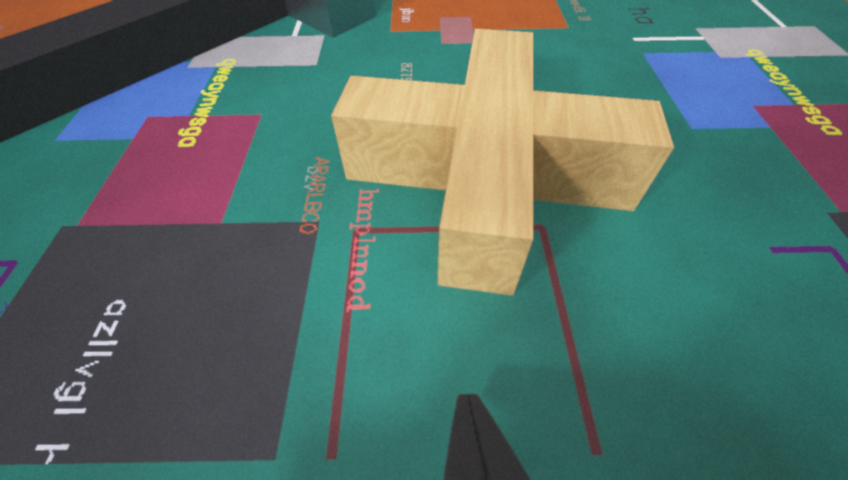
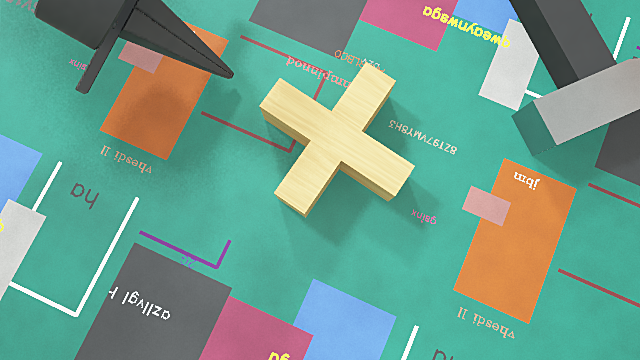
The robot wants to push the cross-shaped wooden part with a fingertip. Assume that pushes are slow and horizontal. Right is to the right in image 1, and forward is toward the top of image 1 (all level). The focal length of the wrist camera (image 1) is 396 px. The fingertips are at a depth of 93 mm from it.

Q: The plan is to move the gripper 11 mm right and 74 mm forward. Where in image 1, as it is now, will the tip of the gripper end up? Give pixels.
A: (484, 178)

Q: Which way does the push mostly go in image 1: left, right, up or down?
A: up

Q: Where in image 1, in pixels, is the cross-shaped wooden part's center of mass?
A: (491, 143)

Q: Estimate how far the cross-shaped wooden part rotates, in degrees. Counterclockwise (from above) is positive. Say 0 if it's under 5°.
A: 0
